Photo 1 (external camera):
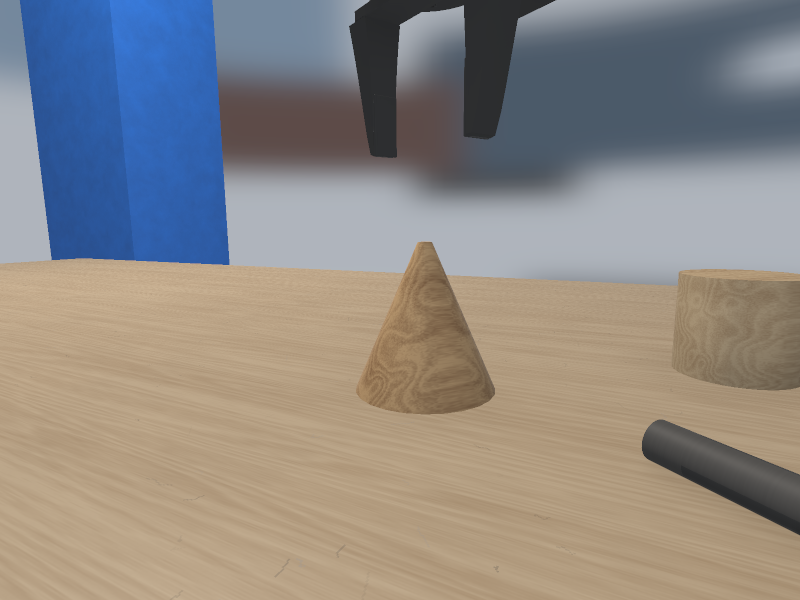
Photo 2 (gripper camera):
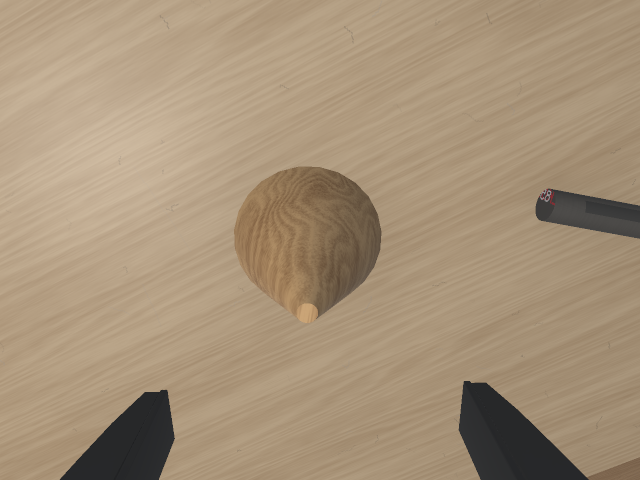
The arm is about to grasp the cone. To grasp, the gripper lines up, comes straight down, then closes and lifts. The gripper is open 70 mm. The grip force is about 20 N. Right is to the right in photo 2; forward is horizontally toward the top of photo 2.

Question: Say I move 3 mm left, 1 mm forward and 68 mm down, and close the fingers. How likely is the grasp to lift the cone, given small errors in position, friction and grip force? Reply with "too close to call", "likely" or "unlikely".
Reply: likely

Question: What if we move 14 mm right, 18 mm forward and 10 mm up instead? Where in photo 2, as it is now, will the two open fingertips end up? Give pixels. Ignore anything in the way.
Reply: (215, 376) and (551, 367)
